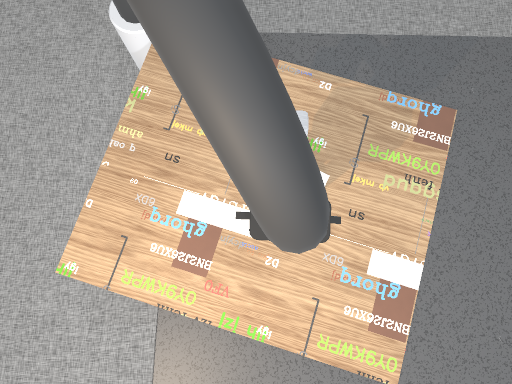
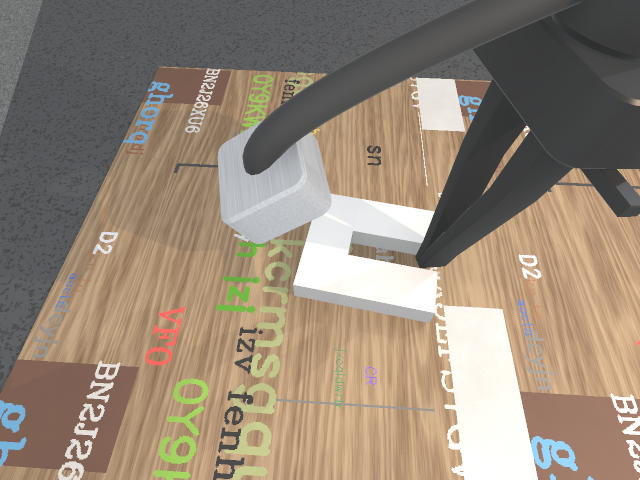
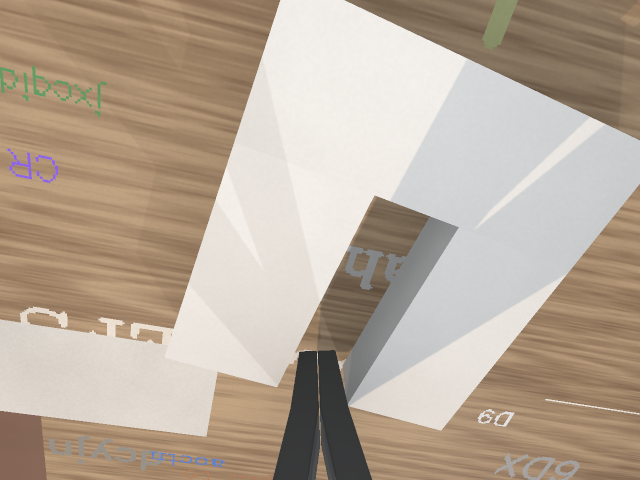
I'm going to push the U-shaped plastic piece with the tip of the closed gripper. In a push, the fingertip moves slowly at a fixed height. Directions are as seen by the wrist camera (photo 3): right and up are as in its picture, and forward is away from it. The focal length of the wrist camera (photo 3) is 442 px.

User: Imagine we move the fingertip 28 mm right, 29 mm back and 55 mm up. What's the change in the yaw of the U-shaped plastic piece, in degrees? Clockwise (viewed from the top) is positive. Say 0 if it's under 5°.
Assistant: 0

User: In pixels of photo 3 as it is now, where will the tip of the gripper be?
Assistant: (462, 139)
